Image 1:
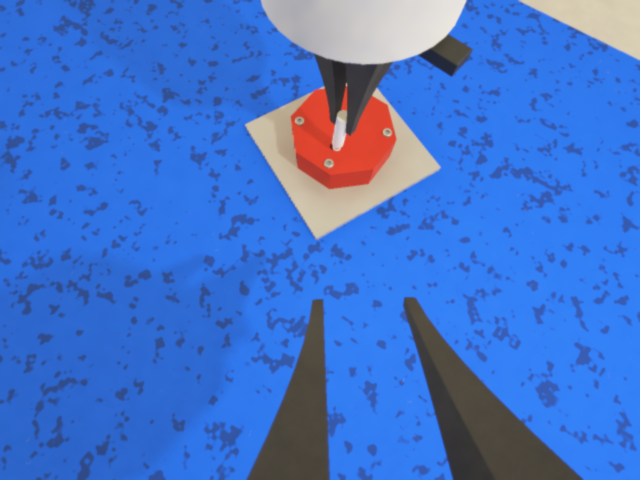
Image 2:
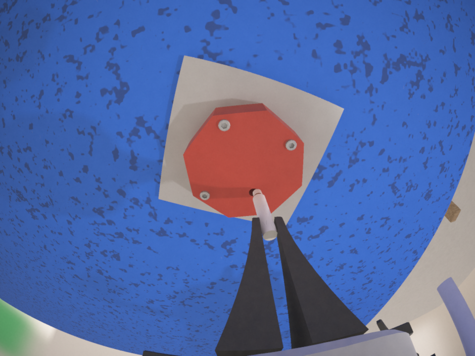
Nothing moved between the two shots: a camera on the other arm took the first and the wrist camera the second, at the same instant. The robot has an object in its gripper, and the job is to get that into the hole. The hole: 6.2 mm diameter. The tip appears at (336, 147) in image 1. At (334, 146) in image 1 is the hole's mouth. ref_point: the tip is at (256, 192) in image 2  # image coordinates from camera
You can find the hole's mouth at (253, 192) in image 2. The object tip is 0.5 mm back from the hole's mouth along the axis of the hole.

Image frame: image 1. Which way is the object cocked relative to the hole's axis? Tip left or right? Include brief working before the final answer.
Tip at (336, 147)
30 mm back along its center line: (341, 124)
If it were straight, that would be at (339, 120)
The difference has a component of 2.7 px right
At about 1.58 px/mm, that's 2.7 / 1.58 = 1.7 mm
Its tail end leans asin(1.7 / 30) = 3° that way, so its tip points left
So: left
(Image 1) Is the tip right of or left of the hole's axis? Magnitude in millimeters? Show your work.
Tip at (336, 147), hole at (334, 146)
Gap along the axis ≈ 0.5 mm
Pushed straight in, it lands at (336, 148)
Its miss has a component of 2.8 px right
Scale that way ≈ 1.38 px/mm
Offset = 2.8 / 1.38 = 2.0 mm
So: 2.0 mm right
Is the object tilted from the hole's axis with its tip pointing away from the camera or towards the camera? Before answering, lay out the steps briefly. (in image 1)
Tip at (336, 147)
30 mm back along its center line: (341, 124)
If it were straight, that would be at (339, 120)
The difference has a component of 3.8 px towards the camera
At about 1.33 px/mm, that's 3.8 / 1.33 = 2.9 mm
Its tail end leans asin(2.9 / 30) = 6° that way, so its tip points away from the camera
So: away
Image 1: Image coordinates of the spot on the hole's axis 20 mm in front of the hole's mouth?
(335, 129)
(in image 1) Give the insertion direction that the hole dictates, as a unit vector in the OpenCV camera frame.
[-0.01, 0.30, 0.95]
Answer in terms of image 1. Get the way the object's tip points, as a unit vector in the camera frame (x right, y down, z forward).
[-0.06, 0.20, 0.98]
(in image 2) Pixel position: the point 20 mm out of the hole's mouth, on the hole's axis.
(255, 211)
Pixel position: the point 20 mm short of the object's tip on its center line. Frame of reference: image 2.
(263, 212)
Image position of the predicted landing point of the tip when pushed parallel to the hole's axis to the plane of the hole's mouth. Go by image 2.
(256, 192)
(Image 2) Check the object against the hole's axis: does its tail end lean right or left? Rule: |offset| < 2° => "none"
right
